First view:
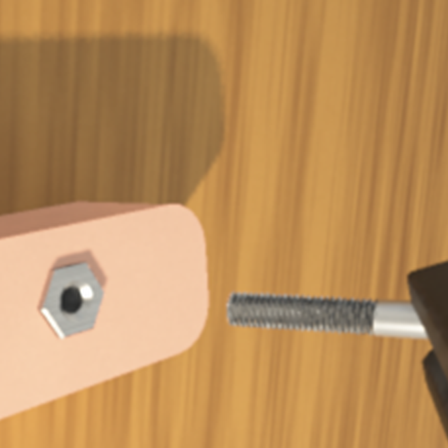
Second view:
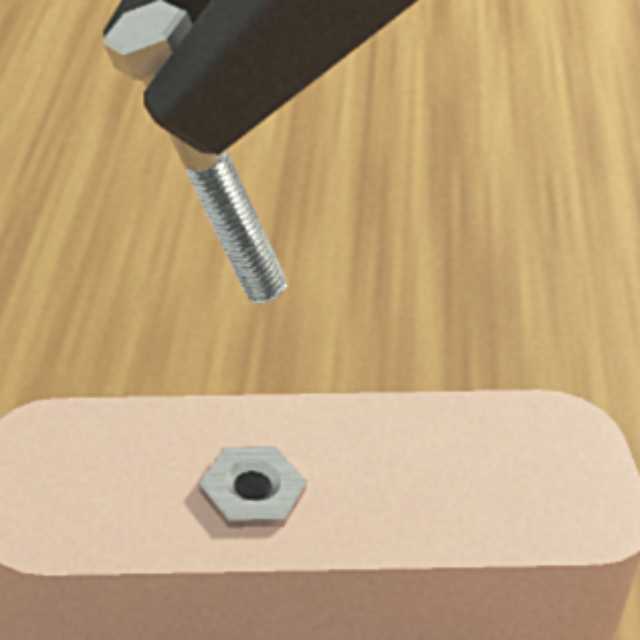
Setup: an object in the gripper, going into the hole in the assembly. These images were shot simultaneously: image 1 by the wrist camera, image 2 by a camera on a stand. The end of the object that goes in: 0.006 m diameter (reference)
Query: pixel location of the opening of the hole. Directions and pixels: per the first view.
(75, 300)
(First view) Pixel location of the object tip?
(231, 308)
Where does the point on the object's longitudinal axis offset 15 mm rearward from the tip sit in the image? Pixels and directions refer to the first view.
(321, 314)
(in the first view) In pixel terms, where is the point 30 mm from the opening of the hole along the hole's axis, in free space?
(177, 319)
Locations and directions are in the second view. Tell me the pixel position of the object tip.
(266, 289)
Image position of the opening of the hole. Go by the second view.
(253, 480)
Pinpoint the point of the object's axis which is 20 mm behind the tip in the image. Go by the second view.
(214, 177)
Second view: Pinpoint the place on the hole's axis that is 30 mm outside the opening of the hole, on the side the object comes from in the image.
(261, 340)
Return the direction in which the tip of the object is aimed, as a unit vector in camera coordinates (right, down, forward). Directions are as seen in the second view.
[0.38, 0.74, 0.56]
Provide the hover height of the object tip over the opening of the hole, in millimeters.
43.1 mm
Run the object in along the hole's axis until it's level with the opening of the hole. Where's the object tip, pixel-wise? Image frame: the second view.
(254, 498)
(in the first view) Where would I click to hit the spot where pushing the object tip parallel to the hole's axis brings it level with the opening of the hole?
(74, 283)
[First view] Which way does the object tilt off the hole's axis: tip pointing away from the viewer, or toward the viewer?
Toward
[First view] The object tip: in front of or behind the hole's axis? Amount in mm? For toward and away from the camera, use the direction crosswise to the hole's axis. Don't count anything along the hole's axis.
In front, 1.2 mm
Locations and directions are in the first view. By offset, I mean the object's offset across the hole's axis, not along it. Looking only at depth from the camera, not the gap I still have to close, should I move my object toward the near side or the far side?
Toward the far side.
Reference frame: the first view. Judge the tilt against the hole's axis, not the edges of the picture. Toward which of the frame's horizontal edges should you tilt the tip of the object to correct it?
Toward the top edge
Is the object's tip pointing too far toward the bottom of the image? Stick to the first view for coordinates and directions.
Yes
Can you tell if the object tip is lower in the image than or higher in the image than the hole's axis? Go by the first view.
Higher
